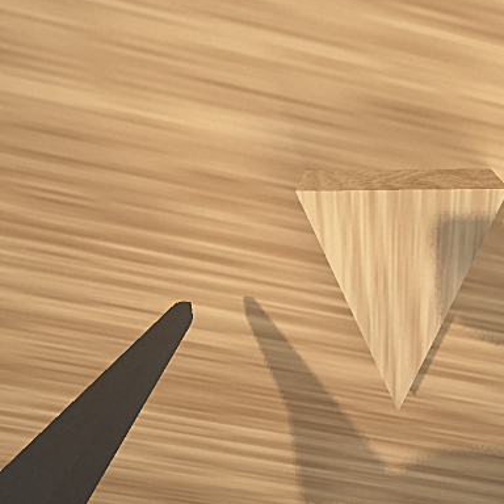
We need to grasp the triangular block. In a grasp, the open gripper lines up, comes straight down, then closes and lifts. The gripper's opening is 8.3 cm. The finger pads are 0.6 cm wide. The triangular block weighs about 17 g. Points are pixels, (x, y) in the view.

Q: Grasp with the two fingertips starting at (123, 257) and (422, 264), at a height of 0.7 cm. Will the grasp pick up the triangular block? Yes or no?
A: No
